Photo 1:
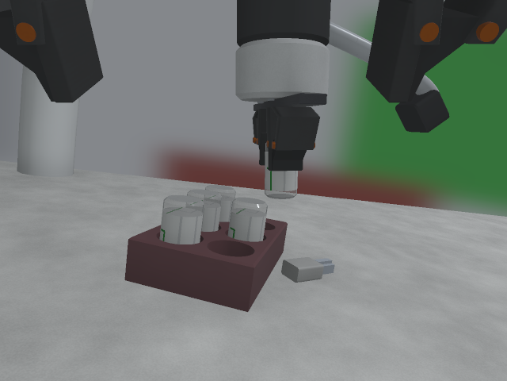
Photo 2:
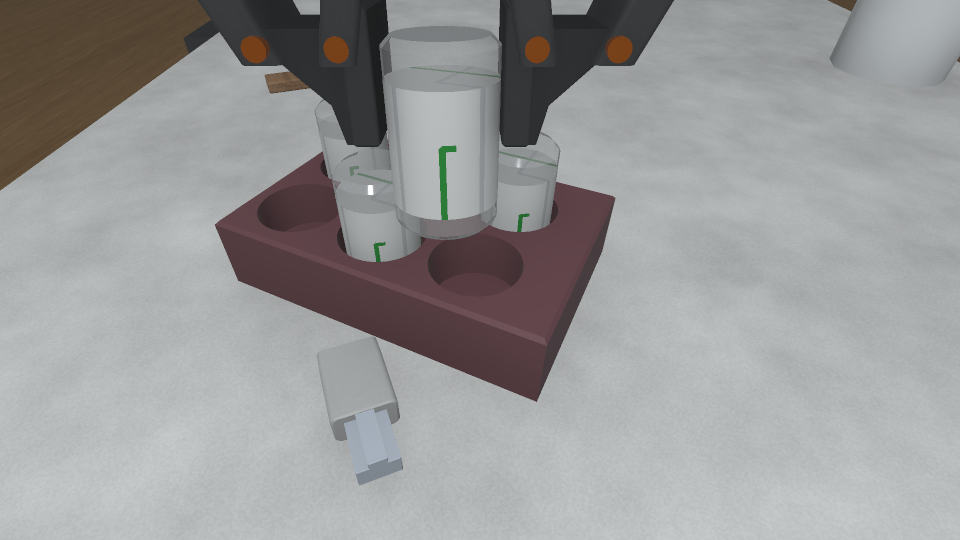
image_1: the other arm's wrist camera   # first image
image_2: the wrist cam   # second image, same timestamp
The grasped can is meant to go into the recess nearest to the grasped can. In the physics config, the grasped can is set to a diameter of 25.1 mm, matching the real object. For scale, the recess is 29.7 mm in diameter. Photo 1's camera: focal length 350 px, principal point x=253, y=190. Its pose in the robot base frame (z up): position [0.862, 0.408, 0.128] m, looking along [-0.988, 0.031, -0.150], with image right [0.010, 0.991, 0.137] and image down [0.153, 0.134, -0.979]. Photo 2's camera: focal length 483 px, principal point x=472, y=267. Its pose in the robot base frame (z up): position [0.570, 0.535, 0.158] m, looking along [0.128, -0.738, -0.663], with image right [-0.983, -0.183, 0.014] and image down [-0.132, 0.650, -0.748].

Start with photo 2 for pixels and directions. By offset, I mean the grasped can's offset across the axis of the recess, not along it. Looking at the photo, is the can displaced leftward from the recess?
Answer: Yes

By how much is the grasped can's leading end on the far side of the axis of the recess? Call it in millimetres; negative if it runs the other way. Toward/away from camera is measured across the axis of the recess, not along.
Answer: -13

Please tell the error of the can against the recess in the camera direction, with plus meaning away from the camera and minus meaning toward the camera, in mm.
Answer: -13 mm

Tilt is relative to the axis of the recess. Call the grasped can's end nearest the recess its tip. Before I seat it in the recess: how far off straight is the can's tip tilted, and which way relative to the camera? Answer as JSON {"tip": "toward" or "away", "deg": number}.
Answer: {"tip": "toward", "deg": 8}

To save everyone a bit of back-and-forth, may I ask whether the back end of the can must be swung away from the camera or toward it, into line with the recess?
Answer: Toward
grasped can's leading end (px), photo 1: x=280, y=196
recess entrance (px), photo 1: x=257, y=224
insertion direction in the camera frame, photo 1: [-0.14, 0.98, 0.15]
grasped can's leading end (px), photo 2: x=446, y=218
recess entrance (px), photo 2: x=475, y=262
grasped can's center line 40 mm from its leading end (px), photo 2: x=441, y=46
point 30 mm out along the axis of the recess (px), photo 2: x=477, y=178
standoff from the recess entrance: 26 mm
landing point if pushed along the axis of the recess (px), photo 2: x=448, y=293
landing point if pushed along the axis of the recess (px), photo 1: x=275, y=228
